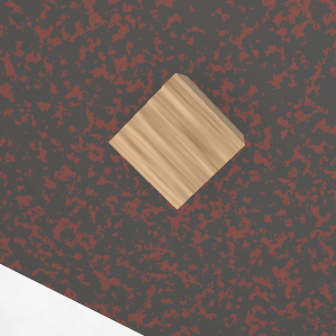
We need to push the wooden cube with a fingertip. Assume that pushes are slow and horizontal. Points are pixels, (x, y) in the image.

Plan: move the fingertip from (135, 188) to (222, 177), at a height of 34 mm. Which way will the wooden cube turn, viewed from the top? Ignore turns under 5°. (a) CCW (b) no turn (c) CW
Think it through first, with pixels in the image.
In the image, it goes mostly right.
The center of mass is at (182, 138).
The push's line passes below the center of mass.
Pushing right, below the center of mass, turns it counterclockwise.
Answer: a
